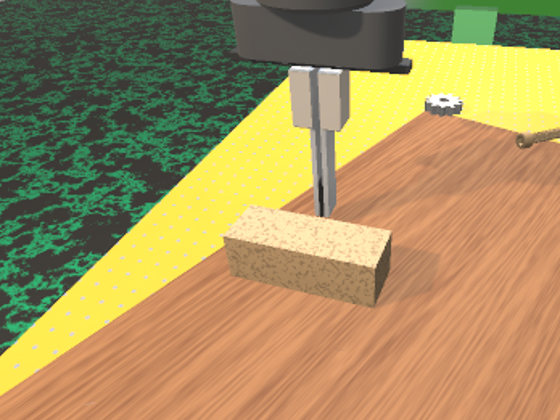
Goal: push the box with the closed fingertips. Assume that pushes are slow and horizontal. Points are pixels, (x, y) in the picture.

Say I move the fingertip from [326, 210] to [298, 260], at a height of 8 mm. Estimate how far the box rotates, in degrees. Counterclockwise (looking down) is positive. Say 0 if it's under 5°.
18

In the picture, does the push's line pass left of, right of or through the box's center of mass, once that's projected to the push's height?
Left of it

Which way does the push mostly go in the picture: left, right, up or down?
down
